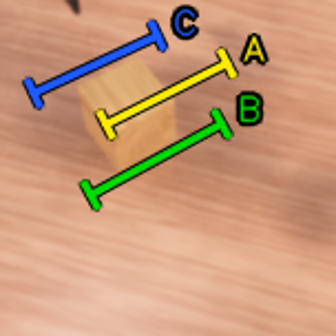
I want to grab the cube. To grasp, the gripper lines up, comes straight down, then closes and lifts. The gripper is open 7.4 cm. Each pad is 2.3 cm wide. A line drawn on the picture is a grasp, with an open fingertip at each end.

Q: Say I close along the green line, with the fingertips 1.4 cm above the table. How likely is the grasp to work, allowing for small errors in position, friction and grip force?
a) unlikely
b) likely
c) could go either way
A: a
